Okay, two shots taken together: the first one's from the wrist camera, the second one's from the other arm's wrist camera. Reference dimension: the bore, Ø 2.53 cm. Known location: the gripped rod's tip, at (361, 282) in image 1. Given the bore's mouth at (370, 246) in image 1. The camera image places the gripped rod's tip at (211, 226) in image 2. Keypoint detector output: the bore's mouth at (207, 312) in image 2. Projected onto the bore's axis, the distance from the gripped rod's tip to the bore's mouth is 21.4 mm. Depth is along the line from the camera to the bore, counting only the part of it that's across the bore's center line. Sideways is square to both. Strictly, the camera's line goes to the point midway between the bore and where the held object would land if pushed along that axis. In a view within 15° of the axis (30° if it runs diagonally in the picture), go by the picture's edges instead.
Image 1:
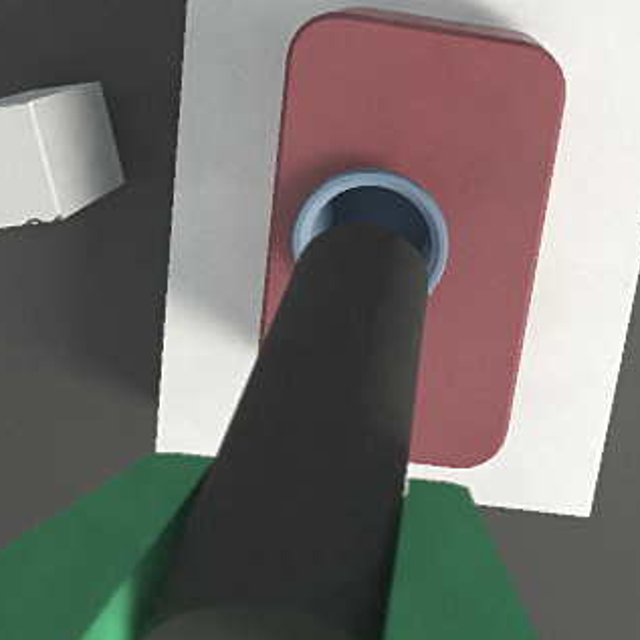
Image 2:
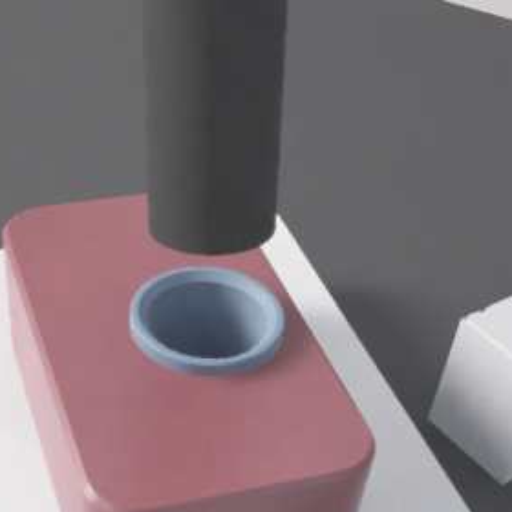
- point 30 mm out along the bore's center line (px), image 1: (348, 301)
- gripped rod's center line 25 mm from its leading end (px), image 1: (340, 365)
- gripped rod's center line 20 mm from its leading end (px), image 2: (213, 122)
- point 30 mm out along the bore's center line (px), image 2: (220, 185)
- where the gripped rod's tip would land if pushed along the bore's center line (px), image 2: (203, 314)
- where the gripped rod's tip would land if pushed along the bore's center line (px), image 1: (375, 245)

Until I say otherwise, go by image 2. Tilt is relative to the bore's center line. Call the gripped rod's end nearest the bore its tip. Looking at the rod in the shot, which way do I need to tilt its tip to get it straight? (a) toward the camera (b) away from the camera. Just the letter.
b

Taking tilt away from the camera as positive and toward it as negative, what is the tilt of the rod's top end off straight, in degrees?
+9°

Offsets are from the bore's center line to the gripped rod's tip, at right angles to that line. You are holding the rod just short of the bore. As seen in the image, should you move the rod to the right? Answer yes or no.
Yes

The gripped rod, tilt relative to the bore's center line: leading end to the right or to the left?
right

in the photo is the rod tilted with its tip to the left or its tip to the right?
right

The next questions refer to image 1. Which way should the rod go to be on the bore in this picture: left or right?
left

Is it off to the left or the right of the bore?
right
